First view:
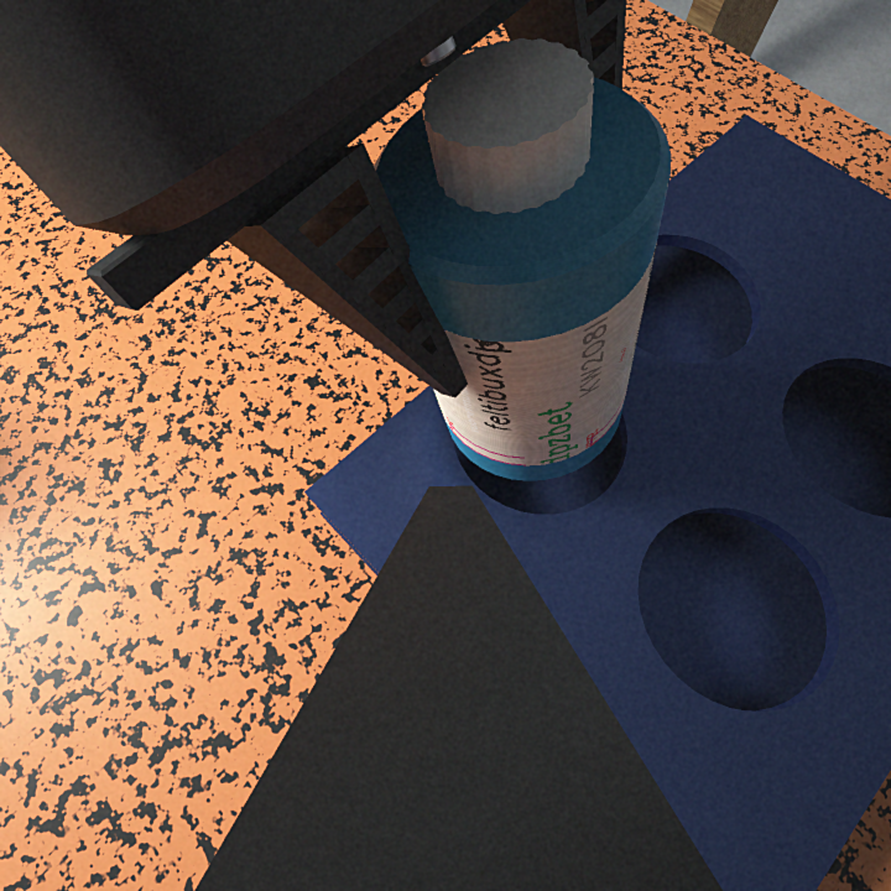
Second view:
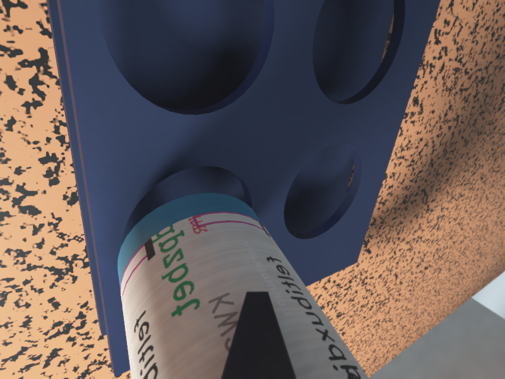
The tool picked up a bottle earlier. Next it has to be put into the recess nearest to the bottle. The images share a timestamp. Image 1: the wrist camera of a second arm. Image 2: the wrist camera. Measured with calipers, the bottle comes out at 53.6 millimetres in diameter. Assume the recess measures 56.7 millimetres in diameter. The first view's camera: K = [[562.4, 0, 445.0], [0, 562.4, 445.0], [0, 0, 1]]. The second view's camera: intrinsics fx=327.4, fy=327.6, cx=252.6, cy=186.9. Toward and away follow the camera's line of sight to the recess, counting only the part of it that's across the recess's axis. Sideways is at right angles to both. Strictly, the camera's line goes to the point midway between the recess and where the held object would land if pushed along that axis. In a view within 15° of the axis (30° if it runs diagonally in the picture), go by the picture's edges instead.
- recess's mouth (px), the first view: (539, 429)
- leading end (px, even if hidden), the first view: (531, 403)
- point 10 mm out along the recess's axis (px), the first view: (544, 416)
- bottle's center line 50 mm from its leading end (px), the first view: (522, 293)
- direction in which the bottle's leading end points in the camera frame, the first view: [0.18, 0.44, 0.88]
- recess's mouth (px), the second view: (194, 230)
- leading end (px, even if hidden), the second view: (193, 249)
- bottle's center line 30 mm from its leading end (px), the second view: (219, 315)
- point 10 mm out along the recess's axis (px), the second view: (205, 243)
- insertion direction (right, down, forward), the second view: [-0.56, -0.43, 0.71]
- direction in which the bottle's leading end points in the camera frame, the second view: [-0.40, -0.53, 0.75]
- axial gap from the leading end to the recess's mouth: 11.4 mm
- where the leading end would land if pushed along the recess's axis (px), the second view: (181, 233)
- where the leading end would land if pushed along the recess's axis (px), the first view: (526, 418)

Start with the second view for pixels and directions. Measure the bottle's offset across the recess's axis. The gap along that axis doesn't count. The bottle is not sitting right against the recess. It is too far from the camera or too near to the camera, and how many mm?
Too near to the camera, by 2.8 mm.

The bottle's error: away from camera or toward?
Toward the camera.

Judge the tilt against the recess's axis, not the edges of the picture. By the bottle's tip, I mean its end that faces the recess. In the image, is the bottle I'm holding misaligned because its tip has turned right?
Yes

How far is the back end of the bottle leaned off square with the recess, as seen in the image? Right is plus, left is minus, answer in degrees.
-10.9°
